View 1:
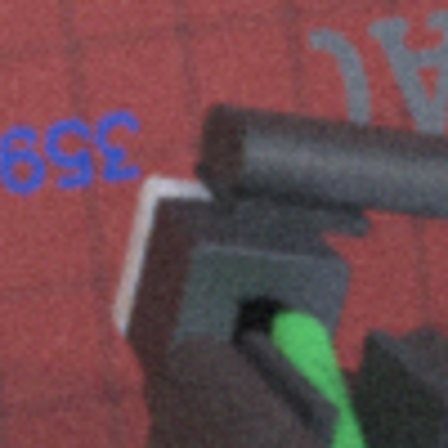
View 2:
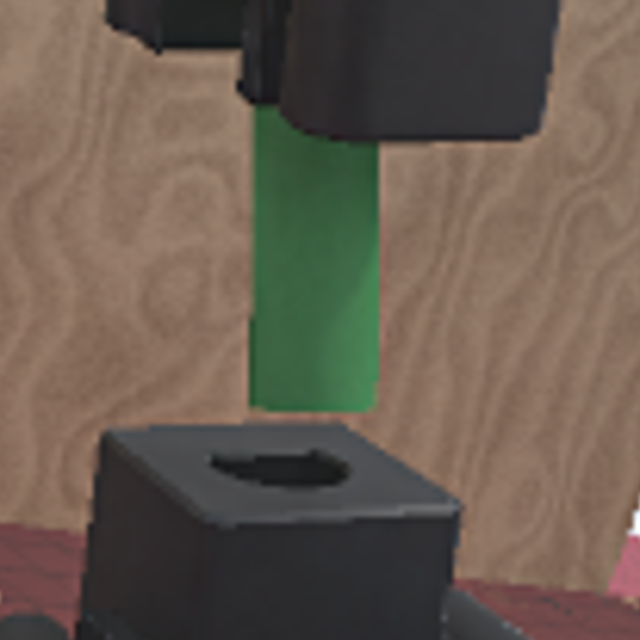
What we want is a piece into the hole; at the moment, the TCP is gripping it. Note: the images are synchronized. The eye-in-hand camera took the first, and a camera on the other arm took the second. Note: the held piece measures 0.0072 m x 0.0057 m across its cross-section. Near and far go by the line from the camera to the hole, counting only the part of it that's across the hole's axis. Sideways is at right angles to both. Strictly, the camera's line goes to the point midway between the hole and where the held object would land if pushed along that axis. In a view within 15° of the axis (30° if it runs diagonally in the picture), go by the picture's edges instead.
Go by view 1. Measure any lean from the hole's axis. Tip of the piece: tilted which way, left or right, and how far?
12° to the right
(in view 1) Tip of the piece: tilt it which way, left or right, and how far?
12° to the left
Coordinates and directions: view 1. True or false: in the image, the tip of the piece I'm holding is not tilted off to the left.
True
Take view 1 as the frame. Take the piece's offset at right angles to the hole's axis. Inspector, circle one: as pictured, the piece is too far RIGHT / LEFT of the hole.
Right
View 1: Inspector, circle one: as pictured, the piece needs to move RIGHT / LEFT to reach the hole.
Left
